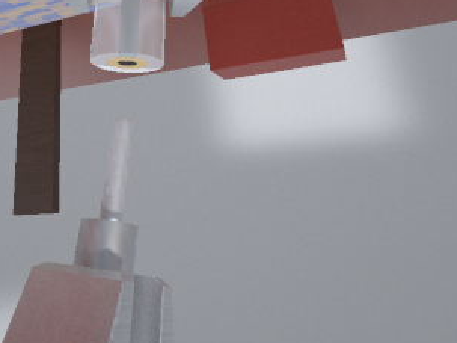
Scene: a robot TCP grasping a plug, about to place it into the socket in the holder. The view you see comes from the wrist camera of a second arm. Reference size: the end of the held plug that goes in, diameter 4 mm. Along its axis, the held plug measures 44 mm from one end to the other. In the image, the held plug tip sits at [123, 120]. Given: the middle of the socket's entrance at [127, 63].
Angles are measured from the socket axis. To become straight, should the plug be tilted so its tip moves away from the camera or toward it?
It should be tilted so its tip moves toward the camera.

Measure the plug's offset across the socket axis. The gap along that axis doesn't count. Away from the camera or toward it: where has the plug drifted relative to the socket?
Toward it

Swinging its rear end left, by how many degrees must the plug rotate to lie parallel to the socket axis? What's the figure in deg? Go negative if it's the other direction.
-5

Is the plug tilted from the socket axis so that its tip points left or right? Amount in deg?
right, 5°

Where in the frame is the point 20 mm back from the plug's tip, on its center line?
[108, 236]

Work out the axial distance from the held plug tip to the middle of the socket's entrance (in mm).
12.6 mm

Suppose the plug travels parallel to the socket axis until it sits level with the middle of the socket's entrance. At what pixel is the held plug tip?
[127, 58]

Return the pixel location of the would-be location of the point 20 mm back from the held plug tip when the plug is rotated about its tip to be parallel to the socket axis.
[117, 236]
